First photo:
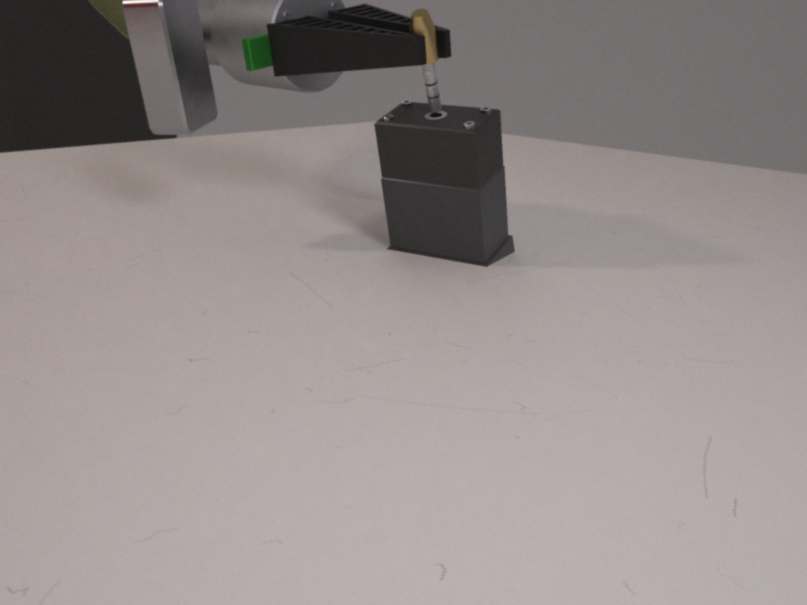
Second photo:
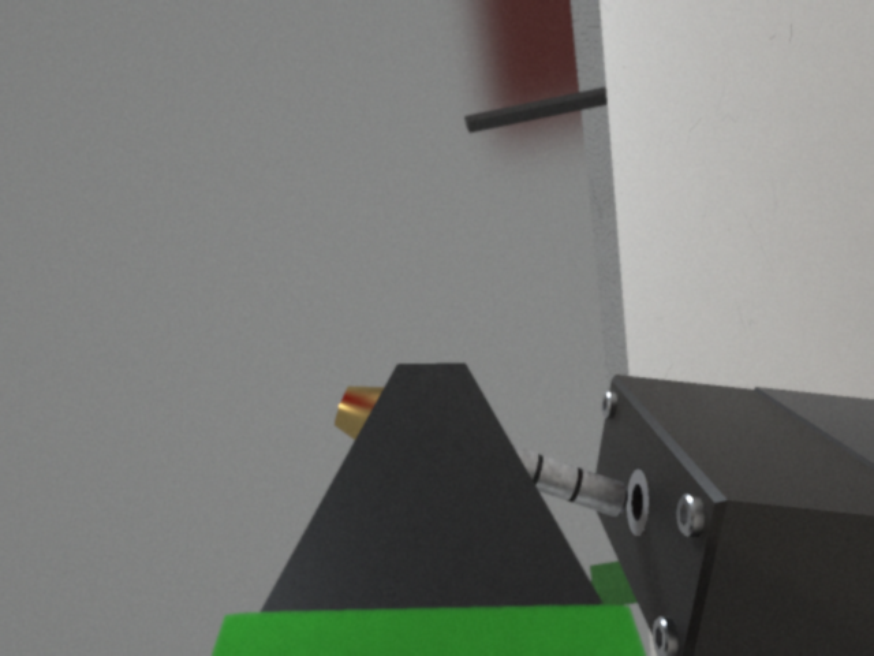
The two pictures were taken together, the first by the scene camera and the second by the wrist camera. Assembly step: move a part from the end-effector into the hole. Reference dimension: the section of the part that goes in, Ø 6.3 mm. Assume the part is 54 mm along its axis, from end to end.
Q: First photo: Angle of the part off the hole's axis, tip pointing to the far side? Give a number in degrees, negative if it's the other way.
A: 12.1

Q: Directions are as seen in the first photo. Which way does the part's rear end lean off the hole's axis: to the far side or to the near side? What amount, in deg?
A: 12.1° to the near side

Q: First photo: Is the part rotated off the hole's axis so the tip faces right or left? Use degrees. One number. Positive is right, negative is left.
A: 3.1

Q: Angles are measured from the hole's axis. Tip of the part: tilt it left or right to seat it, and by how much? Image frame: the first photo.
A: Left by 3.1°

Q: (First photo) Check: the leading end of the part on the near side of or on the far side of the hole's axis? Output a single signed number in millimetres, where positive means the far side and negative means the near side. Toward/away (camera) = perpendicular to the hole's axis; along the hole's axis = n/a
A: 0.1
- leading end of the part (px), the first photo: [435, 110]
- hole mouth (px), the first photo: [435, 115]
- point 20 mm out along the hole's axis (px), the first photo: [432, 77]
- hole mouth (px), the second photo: [637, 502]
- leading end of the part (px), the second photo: [623, 501]
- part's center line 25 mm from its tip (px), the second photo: [493, 457]
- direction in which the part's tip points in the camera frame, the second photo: [0.95, 0.32, -0.01]
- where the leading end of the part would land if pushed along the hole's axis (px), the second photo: [637, 502]
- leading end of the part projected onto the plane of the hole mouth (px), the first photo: [436, 115]
